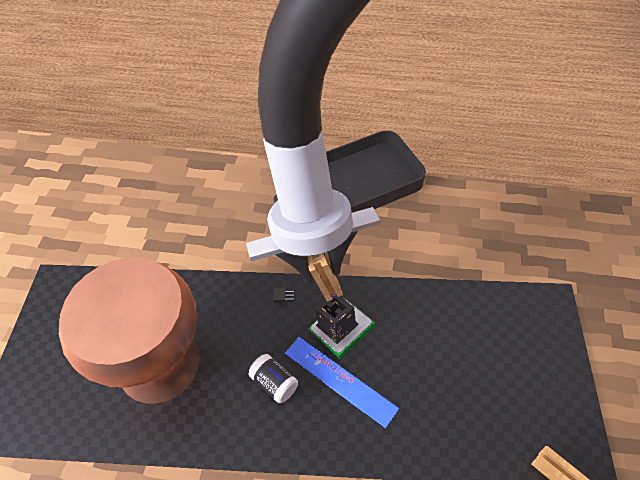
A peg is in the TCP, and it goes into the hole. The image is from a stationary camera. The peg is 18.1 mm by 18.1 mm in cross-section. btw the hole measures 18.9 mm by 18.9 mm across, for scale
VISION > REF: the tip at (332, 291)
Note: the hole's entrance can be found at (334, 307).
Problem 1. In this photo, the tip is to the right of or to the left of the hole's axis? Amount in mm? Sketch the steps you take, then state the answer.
Tip at (332, 291), hole at (334, 307)
Gap along the axis ≈ 30.9 mm
Pushed straight in, it lands at (335, 307)
Its miss has a component of 0.7 px to the right
Scale that way ≈ 0.92 px/mm
Offset = 0.7 / 0.92 = 0.8 mm
Answer: right, 0.8 mm
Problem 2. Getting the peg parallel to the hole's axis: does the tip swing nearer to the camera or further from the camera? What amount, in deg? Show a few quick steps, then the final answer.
Tip at (332, 291)
50 mm back along its center line: (320, 269)
If it were straight, that would be at (328, 262)
The difference has a component of 5.1 px nearer to the camera
At about 0.81 px/mm, that's 5.1 / 0.81 = 6.3 mm
Its rear end leans asin(6.3 / 50) = 7° that way, so its tip points further from the camera
Answer: nearer, 7 deg
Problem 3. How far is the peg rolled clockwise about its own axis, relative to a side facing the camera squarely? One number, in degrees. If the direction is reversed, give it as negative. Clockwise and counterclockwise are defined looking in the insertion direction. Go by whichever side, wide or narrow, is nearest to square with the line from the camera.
7
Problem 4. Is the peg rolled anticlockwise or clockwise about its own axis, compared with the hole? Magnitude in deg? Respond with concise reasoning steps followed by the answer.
Across its tip, its midline runs from (325, 294) to (340, 288)
Matched to the hole, that would run from (327, 296) to (338, 285)
So it's rolled about 28° clockwise
Answer: clockwise, 28 deg
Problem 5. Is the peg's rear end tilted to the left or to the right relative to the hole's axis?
left
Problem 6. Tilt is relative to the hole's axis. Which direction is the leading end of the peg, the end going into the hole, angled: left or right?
right
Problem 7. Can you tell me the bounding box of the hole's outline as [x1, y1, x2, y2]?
[323, 297, 345, 318]
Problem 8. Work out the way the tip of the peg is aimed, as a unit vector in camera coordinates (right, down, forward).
[0.25, 0.51, 0.83]
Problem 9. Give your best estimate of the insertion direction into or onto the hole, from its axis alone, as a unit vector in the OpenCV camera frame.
[0.11, 0.64, 0.76]
